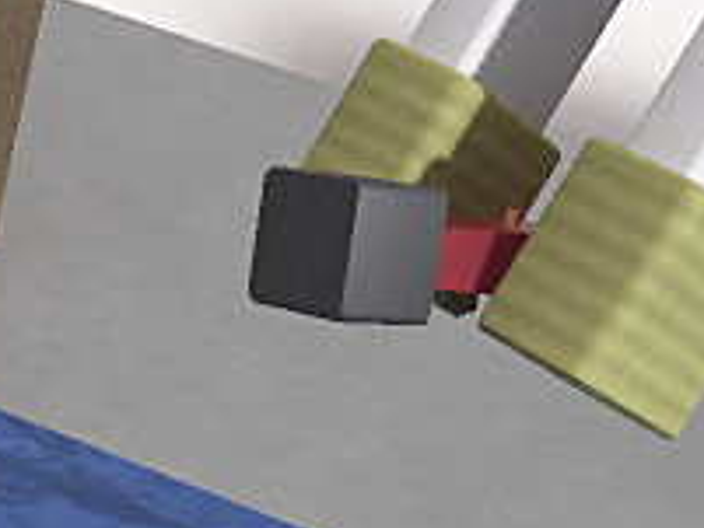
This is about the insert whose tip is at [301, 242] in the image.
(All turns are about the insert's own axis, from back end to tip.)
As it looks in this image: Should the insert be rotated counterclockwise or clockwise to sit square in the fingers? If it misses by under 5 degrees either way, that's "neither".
clockwise
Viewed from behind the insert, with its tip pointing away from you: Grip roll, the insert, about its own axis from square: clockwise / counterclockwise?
clockwise
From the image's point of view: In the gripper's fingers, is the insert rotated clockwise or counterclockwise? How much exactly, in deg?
15 degrees counterclockwise
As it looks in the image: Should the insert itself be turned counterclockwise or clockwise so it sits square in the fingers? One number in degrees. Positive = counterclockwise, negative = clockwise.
-15
